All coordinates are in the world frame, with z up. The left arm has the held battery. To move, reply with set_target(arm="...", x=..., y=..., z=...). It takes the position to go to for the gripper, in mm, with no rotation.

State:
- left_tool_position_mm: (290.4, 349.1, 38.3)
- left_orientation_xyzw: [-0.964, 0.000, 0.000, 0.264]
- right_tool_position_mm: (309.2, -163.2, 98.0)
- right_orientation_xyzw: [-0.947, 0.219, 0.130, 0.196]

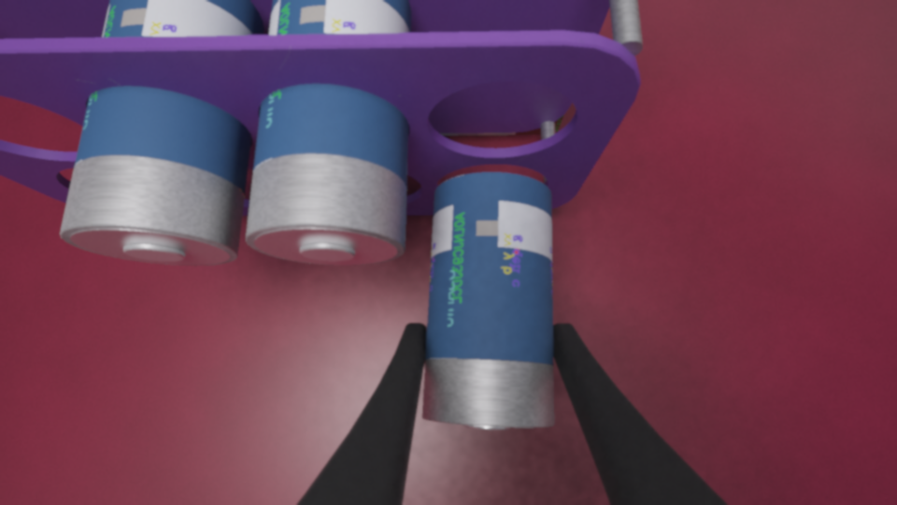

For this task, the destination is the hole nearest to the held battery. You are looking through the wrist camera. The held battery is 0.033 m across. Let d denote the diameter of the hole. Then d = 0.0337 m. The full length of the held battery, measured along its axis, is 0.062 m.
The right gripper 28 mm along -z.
set_target(arm="right", x=309.2, y=-163.2, z=70.0)
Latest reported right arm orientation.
[-0.947, 0.219, 0.130, 0.196]
